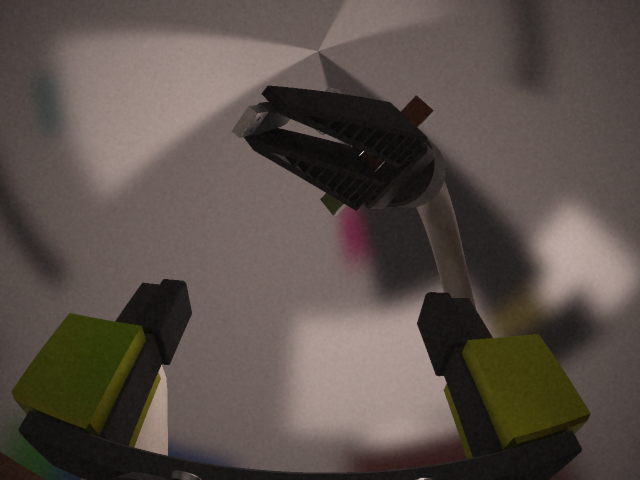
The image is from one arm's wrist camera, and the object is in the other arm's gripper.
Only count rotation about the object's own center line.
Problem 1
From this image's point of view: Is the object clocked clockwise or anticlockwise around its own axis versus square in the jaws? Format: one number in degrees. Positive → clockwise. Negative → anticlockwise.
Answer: 0
